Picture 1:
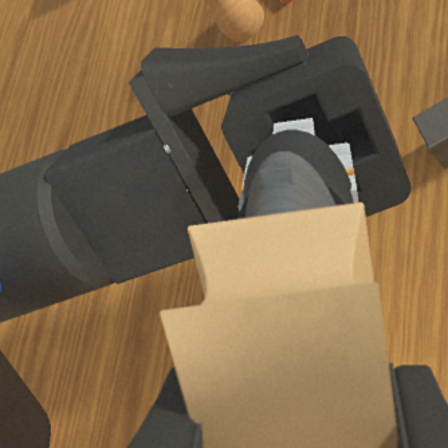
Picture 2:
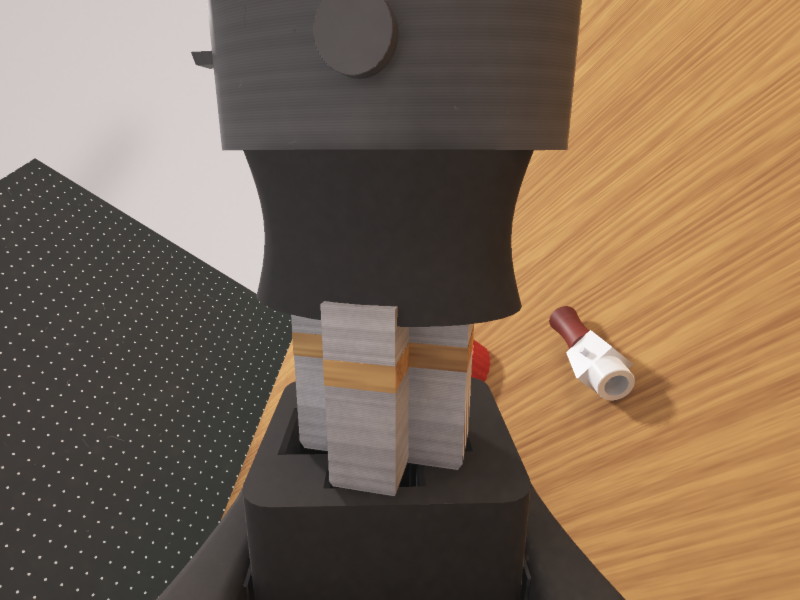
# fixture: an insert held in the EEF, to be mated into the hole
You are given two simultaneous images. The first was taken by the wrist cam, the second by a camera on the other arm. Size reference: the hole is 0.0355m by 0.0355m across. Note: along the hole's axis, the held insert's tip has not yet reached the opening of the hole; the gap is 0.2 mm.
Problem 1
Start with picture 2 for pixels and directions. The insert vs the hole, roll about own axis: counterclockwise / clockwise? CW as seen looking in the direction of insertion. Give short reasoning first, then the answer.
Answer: Across its tip, its midline runs from (315, 432) to (461, 452)
Matched to the hole, that would run from (310, 443) to (460, 440)
So it's rolled about 15° clockwise
Answer: Clockwise

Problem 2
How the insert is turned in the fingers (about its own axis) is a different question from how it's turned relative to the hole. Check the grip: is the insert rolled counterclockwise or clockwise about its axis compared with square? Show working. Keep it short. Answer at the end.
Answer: Across its tip, its midline runs from (315, 432) to (461, 452)
Square in the fingers, that would run from (320, 426) to (458, 459)
So it's rolled about 9° counterclockwise
Answer: Counterclockwise

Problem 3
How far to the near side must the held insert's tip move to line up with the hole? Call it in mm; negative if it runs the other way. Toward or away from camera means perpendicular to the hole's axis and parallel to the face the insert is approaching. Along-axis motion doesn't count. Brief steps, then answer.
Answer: Picture 2: tip at (386, 442), hole at (376, 428)
Picture 1: tip at (301, 165), hole at (314, 153)
Let g be the gap along the axis, d the offset away from picture 2's camera, and s the offset to the right in picture 2
s ≈ 1.9 mm
In picture 2 it looks -2.7 mm out along the axis: 0.85 g + 0.53 d - 0.01 s = -2.7
In picture 1 it looks -4.3 mm across the axis (right is positive): 0.93 d + 0.37 s = -4.3
Solving: g = 0.2 mm, d = -5.4 mm
Answer: -5.4
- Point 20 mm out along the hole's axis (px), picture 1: (315, 181)
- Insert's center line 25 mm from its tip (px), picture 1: (300, 203)
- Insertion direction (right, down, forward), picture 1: [-0.03, -0.38, 0.92]
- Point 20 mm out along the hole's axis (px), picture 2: (375, 338)
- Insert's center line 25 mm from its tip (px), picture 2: (384, 323)
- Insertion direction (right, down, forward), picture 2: [0.00, 0.96, 0.29]
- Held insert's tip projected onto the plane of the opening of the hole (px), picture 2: (386, 442)
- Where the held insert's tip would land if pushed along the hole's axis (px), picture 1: (301, 165)

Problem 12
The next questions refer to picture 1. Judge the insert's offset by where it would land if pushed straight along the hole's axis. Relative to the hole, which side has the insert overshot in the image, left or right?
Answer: Left
